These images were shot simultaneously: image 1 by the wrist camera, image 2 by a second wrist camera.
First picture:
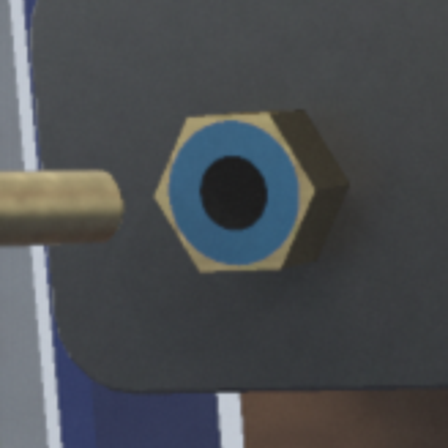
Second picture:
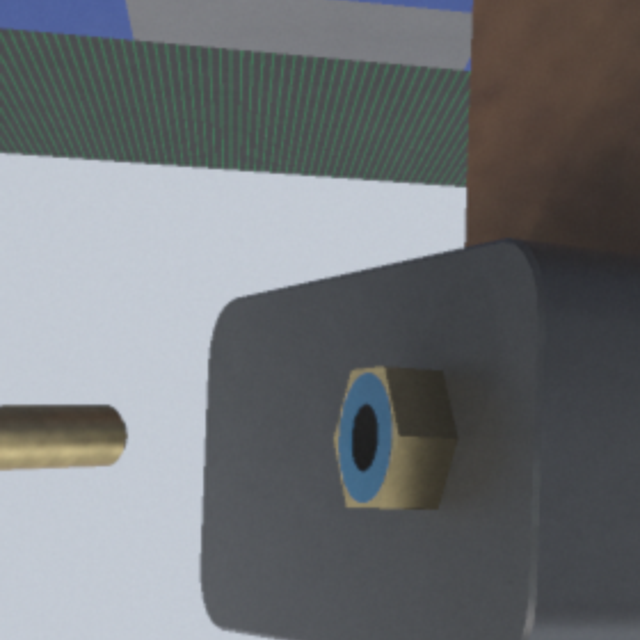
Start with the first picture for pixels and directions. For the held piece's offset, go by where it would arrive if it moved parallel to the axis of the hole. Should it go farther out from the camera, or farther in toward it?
Farther out from the camera, 2.3 mm.
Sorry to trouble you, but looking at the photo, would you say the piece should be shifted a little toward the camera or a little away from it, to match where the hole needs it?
away
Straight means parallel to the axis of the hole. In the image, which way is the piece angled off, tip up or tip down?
Tip down
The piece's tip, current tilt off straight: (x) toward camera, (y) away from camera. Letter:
x
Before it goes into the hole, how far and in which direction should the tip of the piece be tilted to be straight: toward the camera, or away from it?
19.6° away from the camera
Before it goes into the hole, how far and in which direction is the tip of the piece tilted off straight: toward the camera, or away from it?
19.6° toward the camera
